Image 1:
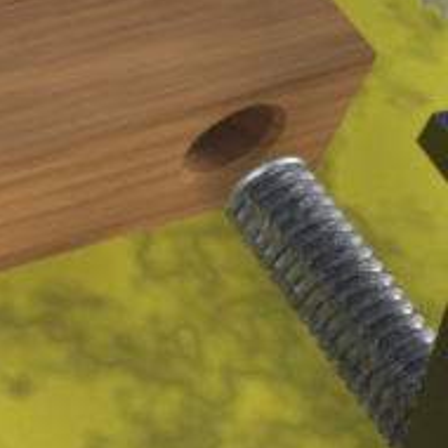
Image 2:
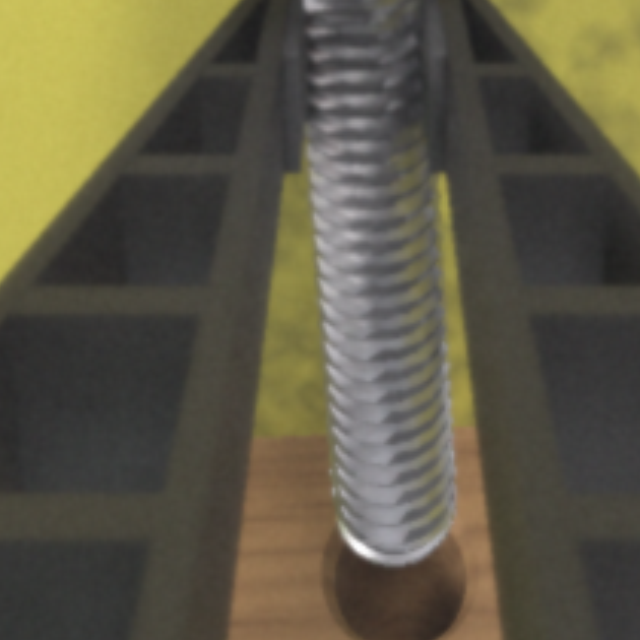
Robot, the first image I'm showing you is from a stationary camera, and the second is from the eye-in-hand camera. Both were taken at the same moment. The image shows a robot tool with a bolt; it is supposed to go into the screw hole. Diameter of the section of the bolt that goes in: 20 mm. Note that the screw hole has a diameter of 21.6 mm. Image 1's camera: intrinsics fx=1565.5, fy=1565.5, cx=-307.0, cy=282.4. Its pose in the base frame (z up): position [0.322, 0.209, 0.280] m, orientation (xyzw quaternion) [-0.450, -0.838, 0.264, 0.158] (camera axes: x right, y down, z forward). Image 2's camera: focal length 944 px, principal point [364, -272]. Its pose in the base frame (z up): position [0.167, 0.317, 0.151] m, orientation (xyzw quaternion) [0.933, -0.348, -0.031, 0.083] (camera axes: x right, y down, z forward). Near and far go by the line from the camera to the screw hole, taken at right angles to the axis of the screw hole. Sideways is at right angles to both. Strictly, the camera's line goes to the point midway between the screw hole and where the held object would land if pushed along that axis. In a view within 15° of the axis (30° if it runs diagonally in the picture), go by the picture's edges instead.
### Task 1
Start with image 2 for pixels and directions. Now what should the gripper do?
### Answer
It's lined up and straight, so push it straight in.
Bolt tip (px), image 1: [262, 185]
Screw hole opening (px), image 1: [232, 145]
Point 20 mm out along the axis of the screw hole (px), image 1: [282, 213]
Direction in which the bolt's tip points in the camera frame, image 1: [-0.34, -0.77, 0.54]
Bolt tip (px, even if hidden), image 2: [395, 505]
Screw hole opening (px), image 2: [399, 565]
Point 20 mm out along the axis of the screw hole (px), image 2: [392, 461]
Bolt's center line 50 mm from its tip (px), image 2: [376, 226]
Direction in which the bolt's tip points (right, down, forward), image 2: [0.06, 0.98, 0.18]
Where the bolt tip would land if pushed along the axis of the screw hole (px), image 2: [399, 567]
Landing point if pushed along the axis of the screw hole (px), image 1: [233, 144]

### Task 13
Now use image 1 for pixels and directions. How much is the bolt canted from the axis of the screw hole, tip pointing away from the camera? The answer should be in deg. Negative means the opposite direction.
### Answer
0
